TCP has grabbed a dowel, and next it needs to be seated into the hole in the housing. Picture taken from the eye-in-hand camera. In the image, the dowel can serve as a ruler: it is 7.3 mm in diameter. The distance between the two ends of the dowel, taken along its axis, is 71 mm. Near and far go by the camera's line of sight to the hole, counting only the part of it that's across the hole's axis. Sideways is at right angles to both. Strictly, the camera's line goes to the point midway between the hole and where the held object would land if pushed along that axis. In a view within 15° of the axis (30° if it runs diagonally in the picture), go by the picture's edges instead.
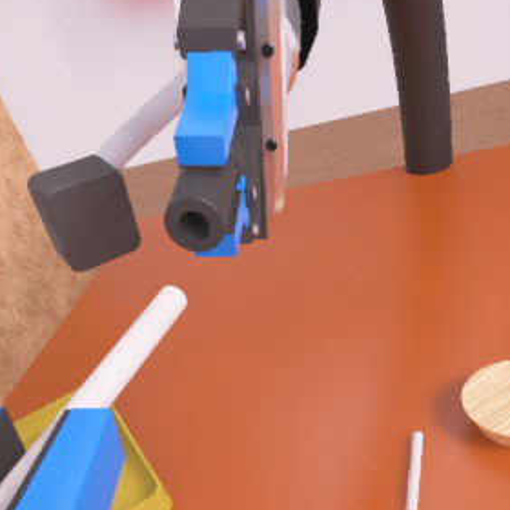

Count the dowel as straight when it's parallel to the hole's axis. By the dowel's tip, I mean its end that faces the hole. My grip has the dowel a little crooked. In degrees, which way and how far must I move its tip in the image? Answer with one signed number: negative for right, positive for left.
16.4°

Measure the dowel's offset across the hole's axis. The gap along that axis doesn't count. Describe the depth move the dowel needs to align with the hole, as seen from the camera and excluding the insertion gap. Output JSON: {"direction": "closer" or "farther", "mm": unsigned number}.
{"direction": "closer", "mm": 7}
